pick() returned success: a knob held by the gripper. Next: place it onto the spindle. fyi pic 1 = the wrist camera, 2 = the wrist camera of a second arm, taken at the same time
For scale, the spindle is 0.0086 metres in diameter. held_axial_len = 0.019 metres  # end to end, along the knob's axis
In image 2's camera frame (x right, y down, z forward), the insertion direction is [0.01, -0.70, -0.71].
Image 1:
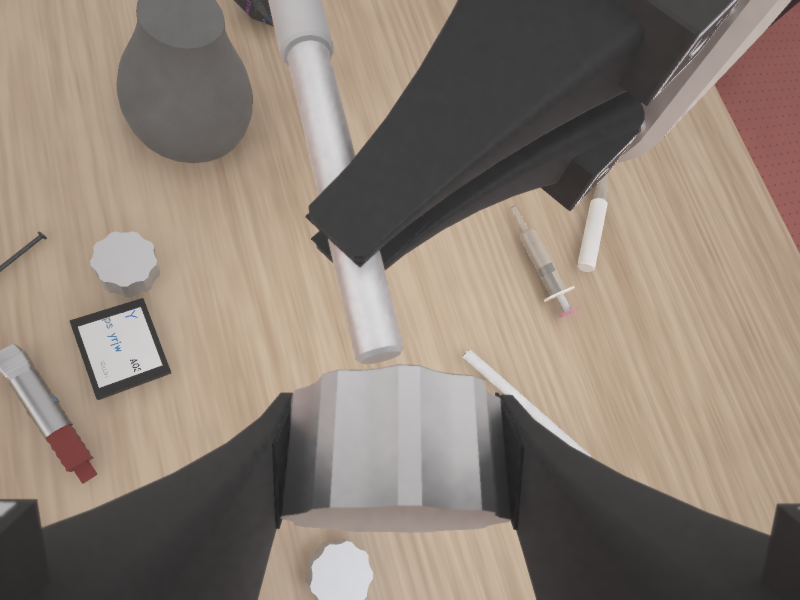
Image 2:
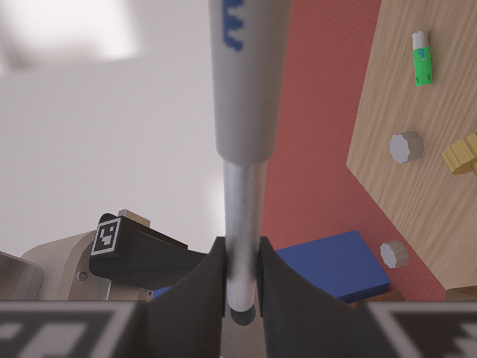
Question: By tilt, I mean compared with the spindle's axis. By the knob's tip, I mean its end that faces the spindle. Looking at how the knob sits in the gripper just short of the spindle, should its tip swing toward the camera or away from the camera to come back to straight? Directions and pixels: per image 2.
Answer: Its tip should swing 14° away from the camera.
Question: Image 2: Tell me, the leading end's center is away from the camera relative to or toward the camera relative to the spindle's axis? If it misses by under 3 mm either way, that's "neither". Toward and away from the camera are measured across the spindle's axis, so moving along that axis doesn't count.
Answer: neither
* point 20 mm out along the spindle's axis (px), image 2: (240, 323)
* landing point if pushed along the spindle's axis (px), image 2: (243, 302)
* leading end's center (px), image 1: (396, 401)
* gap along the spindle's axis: 7.5 mm
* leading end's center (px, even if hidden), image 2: (243, 311)
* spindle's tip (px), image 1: (380, 357)
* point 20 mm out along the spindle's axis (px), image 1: (410, 479)
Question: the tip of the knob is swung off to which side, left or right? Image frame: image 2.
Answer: right
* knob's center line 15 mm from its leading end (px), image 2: (235, 317)
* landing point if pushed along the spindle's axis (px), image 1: (385, 358)
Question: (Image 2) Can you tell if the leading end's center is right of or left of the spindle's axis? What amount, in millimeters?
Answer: right, 1.0 mm
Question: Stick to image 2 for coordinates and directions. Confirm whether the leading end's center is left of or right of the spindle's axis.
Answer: right
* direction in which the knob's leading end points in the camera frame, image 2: [0.18, -0.49, -0.85]
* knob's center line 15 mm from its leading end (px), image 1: (395, 496)
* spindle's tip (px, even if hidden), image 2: (240, 299)
